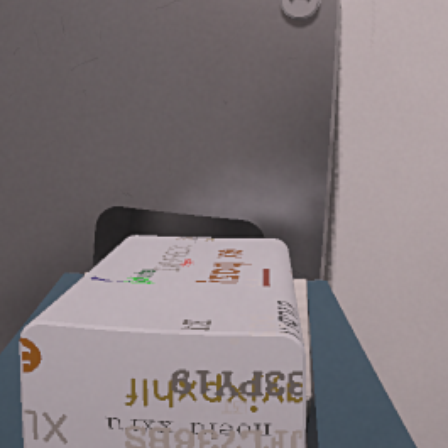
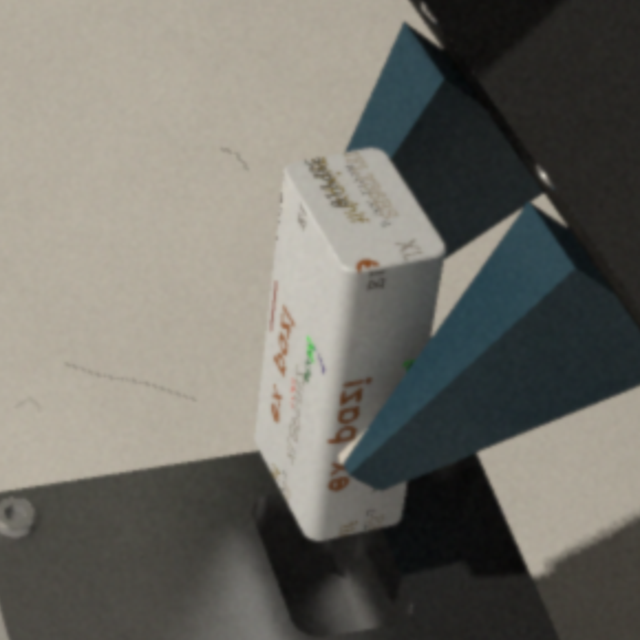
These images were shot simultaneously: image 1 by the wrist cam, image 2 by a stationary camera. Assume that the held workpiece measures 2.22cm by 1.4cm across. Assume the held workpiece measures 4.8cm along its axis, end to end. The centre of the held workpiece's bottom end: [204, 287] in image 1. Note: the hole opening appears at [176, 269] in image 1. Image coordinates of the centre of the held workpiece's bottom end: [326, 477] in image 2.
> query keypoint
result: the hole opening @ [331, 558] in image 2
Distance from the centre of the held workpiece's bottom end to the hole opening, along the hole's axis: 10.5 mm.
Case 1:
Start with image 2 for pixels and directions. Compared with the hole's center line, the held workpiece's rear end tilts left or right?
Left

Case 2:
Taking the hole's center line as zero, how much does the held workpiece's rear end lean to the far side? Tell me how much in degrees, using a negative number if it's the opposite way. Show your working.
If it were straight, the held workpiece would be seen about 40° from end-on
It's seen about 46° from end-on
Its rear end leans 46 - 40 = 6° to the far side, so its tip points to the near side
Final answer: +6

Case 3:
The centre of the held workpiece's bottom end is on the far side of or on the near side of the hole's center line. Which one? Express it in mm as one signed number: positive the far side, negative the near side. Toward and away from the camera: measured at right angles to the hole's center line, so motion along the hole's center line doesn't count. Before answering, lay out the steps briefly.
Image 2: tip at [326, 477], hole at [331, 558]
Image 1: tip at [204, 287], hole at [176, 269]
Let g be the gap along the axis, d the offset away from image 2's camera, and s the offset to the right in image 2
s ≈ -2.8 mm
In image 2 it looks 10.7 mm out along the axis: 0.63 g + 0.78 d = 10.7
In image 1 it looks 4.3 mm across the axis (right is positive): 0.96 d + 0.28 s = 4.3
Solving: g = 10.4 mm, d = 5.3 mm
Final answer: +5.3

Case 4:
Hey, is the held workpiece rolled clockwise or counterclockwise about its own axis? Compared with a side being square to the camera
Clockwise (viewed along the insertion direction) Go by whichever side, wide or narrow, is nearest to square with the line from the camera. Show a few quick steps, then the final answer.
Across its tip, its midline runs from [279, 488] to [374, 467]
Square to the camera, that would run from [275, 471] to [377, 484]
So it's rolled about 27° counterclockwise
Final answer: Counterclockwise

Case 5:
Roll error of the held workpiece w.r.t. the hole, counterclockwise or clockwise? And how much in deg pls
4° counterclockwise

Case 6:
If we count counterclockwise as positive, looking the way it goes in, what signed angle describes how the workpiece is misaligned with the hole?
4°
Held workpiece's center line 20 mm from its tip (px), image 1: [191, 324]
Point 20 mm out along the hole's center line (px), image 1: [143, 297]
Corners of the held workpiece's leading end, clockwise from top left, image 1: [121, 234], [288, 238], [288, 336], [122, 331]
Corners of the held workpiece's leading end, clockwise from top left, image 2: [250, 434], [343, 414], [405, 523], [309, 544]
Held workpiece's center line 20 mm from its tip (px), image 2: [341, 370]
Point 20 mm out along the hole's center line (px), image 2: [350, 466]
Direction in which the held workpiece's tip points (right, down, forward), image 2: [-0.01, 0.69, 0.72]
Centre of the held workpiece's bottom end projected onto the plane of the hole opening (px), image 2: [317, 525]
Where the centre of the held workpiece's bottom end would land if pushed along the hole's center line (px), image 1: [216, 272]

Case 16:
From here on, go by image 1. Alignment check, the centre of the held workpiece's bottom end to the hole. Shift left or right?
Left
